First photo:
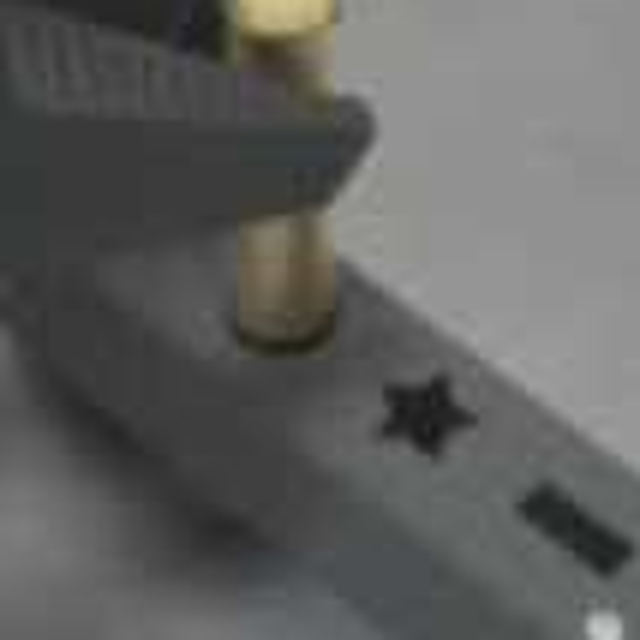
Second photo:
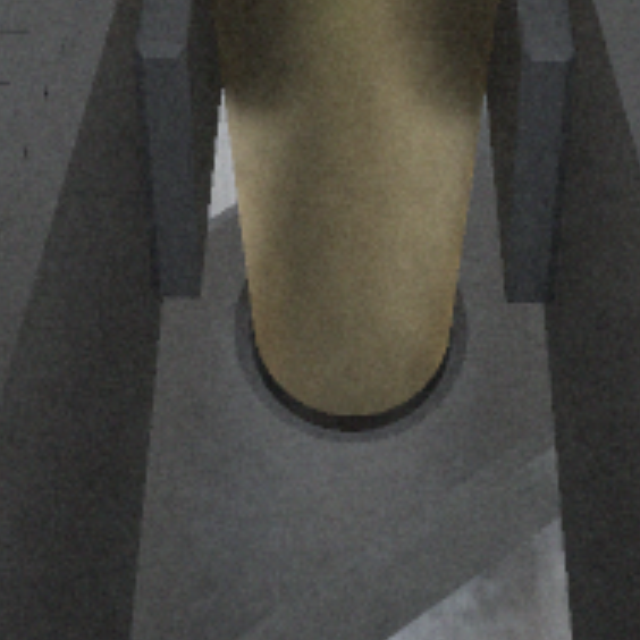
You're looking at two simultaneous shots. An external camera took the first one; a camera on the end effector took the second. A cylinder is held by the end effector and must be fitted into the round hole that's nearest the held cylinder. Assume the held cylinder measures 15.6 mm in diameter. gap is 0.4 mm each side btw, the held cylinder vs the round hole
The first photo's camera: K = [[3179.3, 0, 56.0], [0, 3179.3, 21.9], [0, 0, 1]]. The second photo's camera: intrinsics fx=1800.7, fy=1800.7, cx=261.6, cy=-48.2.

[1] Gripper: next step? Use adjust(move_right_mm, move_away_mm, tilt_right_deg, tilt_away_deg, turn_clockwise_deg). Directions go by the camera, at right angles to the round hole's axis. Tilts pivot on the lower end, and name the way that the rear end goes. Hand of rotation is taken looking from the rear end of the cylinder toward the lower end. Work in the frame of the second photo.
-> adjust(-0.1, 0.1, 0, 0, 0)
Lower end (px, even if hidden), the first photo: [280, 307]
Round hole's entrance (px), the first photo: [280, 307]
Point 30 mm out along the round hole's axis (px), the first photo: [279, 186]
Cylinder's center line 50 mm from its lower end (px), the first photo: [277, 99]
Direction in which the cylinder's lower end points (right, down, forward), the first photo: [0.06, 0.66, 0.75]
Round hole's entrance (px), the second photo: [350, 326]
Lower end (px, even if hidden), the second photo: [351, 327]
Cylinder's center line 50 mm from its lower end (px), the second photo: [353, 31]
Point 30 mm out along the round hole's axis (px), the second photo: [351, 174]
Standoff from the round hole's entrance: 0.2 mm
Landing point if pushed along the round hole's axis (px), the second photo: [351, 328]
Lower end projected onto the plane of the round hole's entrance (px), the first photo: [280, 308]
